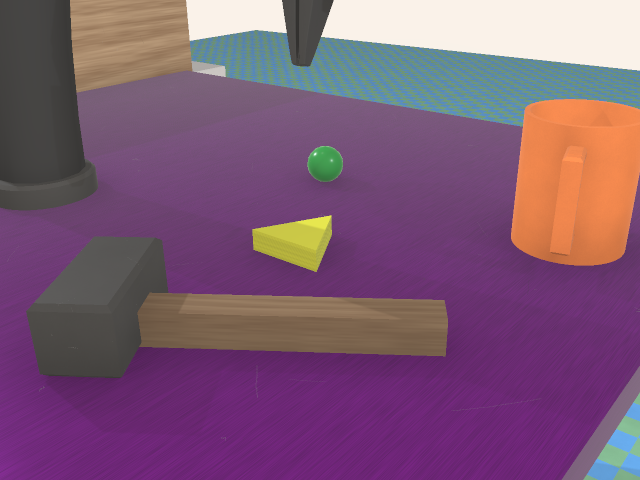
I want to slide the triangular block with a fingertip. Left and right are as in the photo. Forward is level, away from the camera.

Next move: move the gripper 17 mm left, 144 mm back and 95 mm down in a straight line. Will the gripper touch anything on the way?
No
